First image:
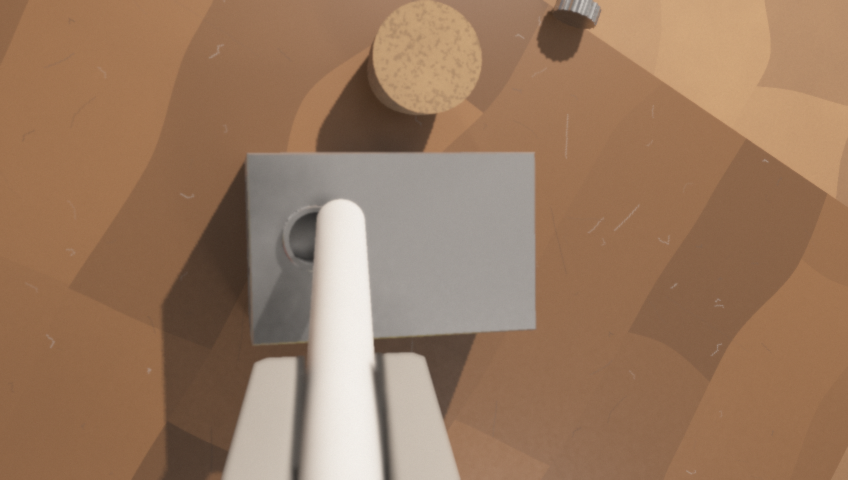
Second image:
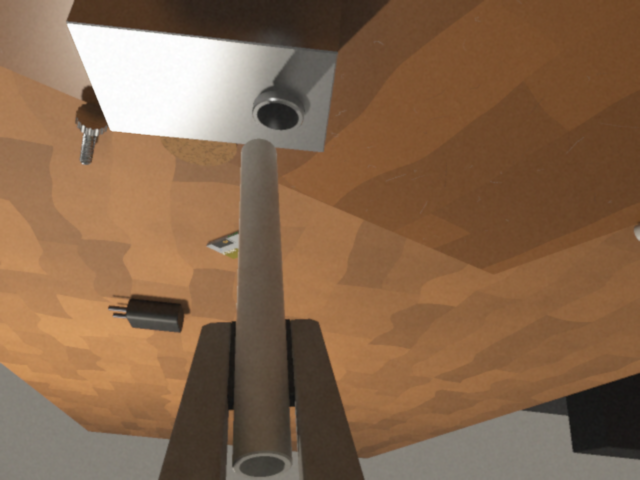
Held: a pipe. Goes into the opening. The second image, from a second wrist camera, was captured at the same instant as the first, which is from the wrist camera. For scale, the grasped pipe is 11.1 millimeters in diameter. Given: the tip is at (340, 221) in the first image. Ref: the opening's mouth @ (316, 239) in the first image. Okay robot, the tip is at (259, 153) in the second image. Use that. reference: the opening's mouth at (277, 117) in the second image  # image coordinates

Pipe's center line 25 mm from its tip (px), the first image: (340, 268)
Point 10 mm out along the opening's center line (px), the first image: (320, 241)
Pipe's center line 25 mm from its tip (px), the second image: (259, 204)
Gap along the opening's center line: 1.15 cm
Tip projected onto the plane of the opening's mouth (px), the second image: (263, 124)
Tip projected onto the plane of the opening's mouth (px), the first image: (334, 220)
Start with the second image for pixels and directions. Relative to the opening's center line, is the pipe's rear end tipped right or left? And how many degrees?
5° right
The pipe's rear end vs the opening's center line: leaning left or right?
Right
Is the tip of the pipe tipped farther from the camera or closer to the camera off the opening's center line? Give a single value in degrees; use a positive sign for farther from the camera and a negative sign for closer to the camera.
21
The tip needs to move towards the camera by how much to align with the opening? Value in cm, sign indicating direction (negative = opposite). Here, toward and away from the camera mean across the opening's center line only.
0.49
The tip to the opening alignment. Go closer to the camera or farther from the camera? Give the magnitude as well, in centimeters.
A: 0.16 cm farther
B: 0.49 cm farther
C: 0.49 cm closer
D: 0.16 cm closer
C
